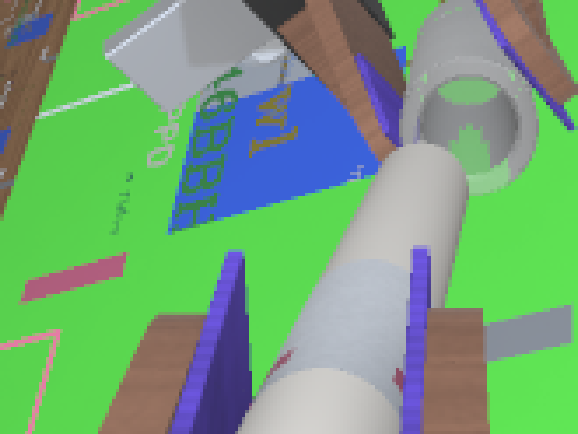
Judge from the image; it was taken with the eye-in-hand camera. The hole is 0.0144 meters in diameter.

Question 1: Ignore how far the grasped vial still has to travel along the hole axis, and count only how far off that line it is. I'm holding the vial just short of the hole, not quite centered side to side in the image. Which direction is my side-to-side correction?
Rightward.

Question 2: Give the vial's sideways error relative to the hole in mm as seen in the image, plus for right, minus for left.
-6 mm

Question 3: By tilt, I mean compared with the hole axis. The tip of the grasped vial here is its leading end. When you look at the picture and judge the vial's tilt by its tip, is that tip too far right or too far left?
The tip is too far right.

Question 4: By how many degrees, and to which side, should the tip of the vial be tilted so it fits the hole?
3° to the left

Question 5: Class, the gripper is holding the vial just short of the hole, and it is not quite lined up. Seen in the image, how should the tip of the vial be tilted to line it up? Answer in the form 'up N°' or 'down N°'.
up 3°

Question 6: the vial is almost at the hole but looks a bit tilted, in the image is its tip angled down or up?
its tip is angled down.

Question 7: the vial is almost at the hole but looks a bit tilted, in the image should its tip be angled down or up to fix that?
its tip should be angled up.

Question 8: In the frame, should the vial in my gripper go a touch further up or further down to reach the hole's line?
down

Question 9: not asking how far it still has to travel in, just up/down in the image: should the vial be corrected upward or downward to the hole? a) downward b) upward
a

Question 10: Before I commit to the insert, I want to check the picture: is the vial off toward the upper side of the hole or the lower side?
It's off toward the upper side in the picture.
